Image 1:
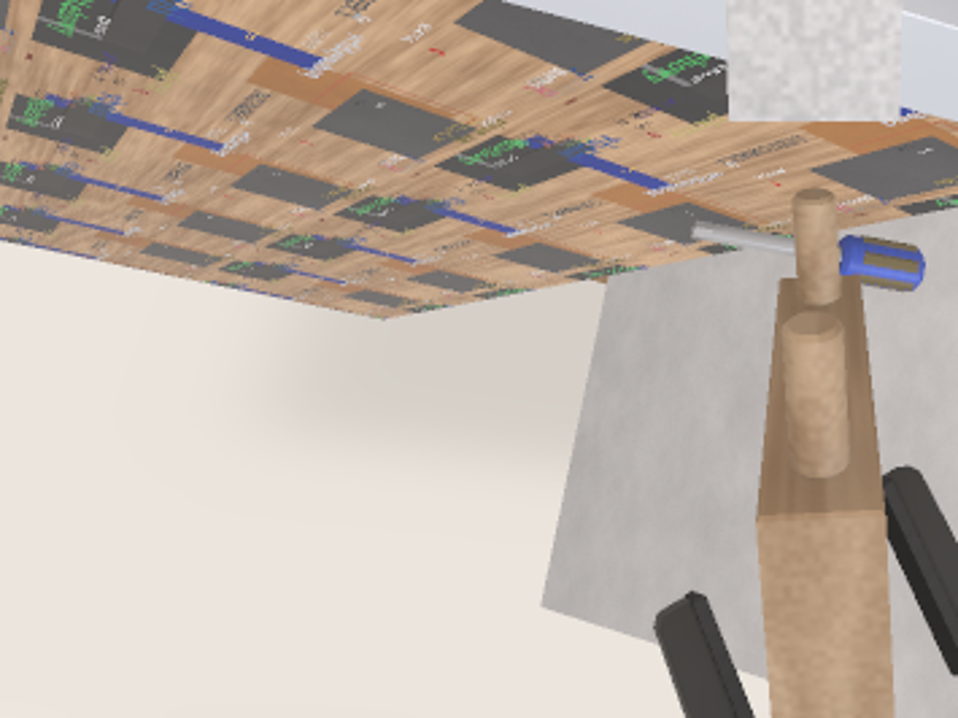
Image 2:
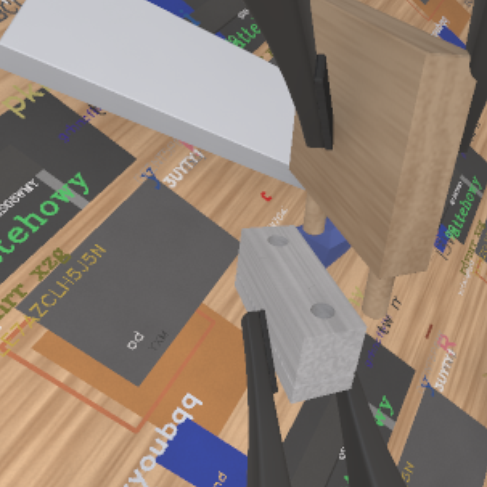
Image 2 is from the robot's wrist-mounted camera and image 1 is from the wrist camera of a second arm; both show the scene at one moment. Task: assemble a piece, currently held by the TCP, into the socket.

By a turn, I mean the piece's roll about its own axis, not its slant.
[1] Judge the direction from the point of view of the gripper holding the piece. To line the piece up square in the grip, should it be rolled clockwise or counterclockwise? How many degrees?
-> clockwise, 30 degrees

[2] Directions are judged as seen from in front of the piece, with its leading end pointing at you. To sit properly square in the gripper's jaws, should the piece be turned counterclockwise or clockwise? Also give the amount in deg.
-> counterclockwise, 30 degrees

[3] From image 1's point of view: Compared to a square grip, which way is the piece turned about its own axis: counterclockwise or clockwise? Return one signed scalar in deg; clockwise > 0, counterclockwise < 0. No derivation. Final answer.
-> +30

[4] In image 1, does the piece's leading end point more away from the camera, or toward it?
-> toward
